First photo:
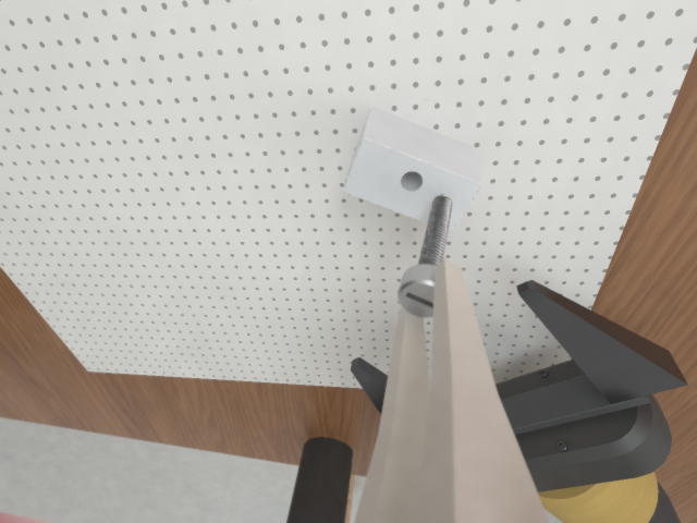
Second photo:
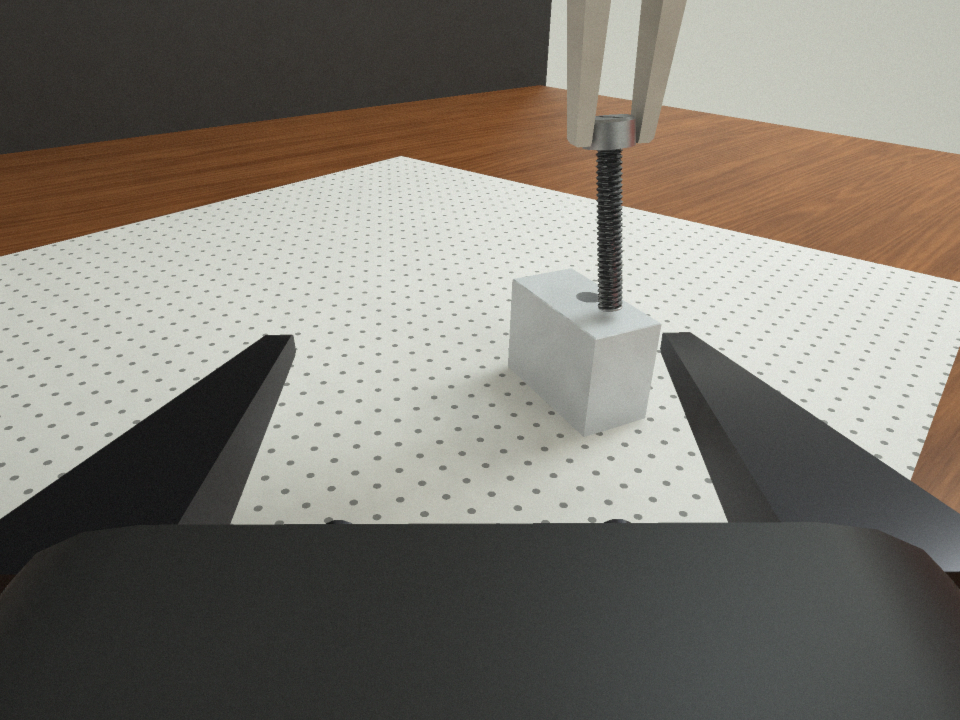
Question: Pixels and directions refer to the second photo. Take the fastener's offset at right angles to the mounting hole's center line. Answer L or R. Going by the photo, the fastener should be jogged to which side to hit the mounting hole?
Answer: L
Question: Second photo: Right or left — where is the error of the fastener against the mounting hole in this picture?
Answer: Right
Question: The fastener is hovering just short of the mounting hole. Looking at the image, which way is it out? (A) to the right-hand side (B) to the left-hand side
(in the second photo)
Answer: A
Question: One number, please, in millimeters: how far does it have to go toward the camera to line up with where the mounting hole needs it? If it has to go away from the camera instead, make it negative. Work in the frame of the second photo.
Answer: -13.0 mm
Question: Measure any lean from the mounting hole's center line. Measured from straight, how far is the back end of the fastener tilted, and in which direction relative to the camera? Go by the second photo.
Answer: 4°, away from the camera
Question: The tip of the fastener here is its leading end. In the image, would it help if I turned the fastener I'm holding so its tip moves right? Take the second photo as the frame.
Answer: No
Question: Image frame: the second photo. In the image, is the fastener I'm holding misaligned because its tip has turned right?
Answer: Yes
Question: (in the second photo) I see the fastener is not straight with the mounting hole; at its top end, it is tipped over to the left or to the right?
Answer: It is tipped to the left.
